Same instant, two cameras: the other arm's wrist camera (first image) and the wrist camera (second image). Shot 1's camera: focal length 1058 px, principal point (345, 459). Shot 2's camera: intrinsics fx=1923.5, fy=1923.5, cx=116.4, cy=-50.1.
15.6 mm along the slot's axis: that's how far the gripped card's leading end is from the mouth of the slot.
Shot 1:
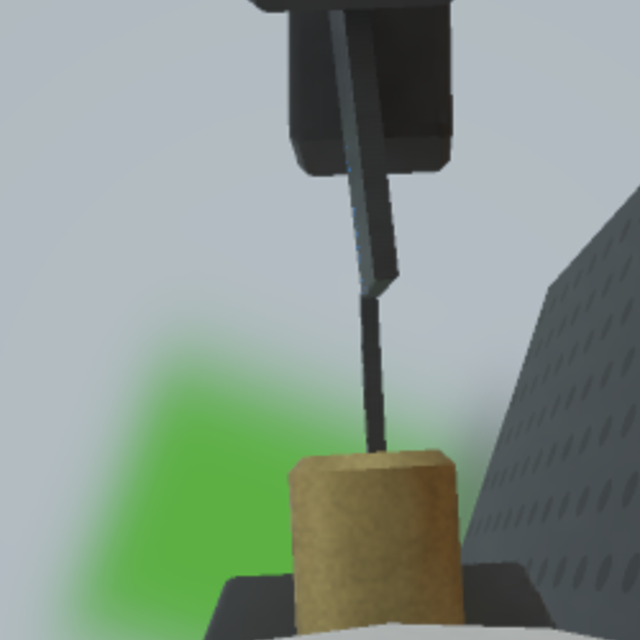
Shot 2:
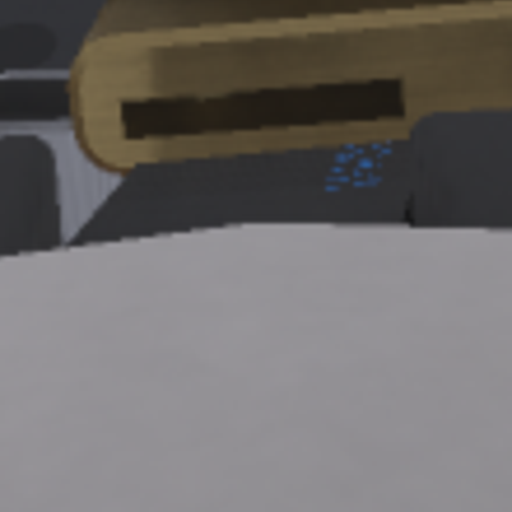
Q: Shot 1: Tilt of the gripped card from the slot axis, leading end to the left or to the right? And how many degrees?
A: Right, 3 degrees
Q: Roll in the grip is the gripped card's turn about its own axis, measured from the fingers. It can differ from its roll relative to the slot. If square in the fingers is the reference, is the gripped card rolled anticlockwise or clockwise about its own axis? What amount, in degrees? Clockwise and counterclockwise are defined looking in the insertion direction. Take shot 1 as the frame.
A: Anticlockwise, 4 degrees
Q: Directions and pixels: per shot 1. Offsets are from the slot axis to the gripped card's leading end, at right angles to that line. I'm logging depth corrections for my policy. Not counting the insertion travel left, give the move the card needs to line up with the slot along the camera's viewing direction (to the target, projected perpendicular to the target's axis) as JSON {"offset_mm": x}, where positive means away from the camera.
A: {"offset_mm": -2}
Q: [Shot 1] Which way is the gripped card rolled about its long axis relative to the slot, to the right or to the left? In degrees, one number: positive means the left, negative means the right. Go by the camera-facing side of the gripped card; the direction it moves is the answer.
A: -2
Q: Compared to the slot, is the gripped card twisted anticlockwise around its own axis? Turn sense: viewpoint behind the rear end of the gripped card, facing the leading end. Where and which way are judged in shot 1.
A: Yes
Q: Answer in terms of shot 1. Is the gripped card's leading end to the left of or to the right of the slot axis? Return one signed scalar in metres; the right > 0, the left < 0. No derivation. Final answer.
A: 0.001
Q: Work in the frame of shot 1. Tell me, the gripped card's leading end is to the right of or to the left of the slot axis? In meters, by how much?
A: Right, 0.001 m
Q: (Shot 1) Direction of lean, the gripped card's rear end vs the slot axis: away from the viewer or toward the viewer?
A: Toward
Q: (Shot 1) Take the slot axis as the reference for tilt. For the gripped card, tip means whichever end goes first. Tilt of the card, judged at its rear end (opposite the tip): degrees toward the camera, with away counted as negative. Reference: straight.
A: 6°
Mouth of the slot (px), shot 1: (381, 454)
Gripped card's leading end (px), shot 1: (378, 289)
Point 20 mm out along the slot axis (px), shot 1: (369, 238)
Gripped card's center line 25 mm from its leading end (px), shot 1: (347, 17)
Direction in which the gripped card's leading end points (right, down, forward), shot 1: [0.12, 0.99, 0.09]
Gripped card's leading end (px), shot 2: (279, 162)
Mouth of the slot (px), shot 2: (261, 109)
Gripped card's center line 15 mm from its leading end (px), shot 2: (254, 208)
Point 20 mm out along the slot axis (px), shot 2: (253, 173)
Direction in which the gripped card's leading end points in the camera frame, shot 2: [0.21, -0.12, 0.97]
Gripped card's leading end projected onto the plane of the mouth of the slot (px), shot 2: (283, 113)
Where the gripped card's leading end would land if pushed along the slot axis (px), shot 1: (387, 454)
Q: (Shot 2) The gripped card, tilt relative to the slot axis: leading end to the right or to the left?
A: Right
